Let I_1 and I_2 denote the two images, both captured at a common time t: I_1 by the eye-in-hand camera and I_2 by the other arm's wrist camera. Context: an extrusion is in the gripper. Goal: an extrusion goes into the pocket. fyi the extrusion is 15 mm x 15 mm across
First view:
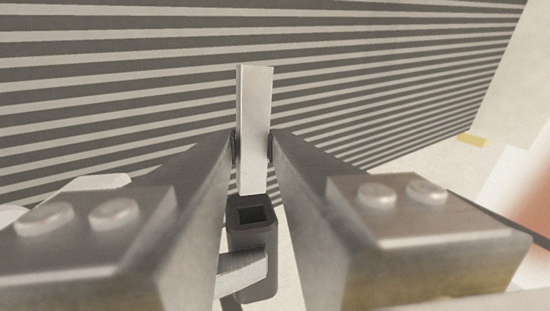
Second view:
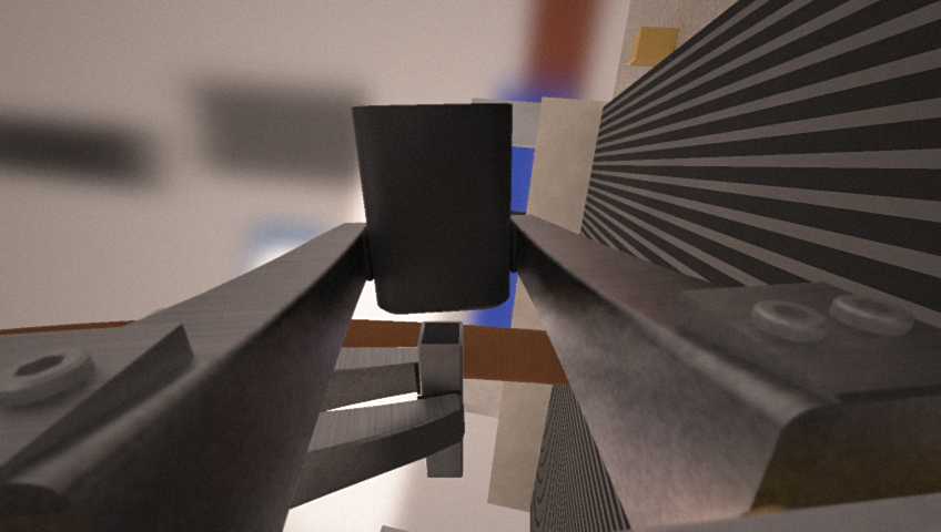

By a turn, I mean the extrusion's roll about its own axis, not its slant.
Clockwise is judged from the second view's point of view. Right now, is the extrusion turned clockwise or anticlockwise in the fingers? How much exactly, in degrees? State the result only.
Clockwise, 11°
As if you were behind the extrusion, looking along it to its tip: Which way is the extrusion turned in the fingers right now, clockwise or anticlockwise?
Anticlockwise
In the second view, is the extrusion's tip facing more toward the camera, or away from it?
Toward
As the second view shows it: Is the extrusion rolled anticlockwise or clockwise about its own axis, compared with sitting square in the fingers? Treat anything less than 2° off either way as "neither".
Clockwise
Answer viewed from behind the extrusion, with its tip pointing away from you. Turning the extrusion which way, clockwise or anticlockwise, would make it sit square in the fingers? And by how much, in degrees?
Clockwise, 11°
